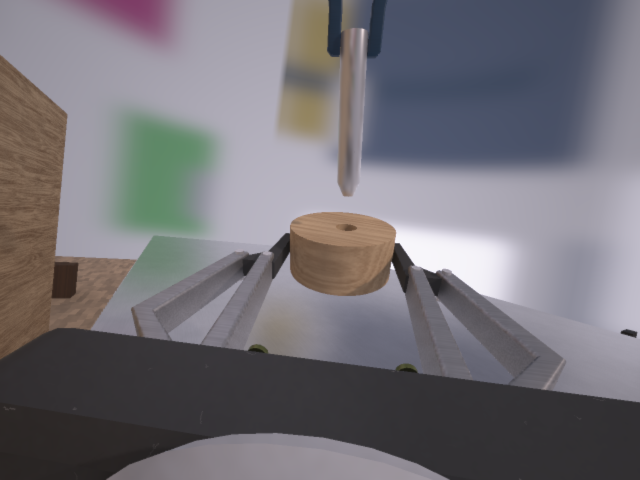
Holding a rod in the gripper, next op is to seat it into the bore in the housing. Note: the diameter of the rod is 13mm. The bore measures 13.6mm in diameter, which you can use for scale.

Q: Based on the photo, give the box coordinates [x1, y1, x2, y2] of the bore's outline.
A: [335, 224, 357, 230]

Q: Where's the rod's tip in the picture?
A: (347, 195)

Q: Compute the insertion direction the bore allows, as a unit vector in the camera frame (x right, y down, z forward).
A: [-0.04, 0.93, 0.37]

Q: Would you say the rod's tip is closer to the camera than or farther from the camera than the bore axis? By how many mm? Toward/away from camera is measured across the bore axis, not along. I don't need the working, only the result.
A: Closer, 7 mm

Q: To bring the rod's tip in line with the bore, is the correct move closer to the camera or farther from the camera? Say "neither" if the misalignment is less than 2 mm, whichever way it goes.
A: Farther

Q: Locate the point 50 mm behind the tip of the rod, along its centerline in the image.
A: (351, 97)

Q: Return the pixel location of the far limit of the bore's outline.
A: (346, 224)

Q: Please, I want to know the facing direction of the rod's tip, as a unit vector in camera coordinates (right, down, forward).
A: [0.00, 0.93, 0.37]

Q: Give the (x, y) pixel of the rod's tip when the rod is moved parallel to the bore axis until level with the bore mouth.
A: (344, 230)

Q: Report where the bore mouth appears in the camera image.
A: (346, 227)

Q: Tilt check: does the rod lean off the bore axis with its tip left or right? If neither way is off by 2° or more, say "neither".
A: Right

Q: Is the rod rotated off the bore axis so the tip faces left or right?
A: Right
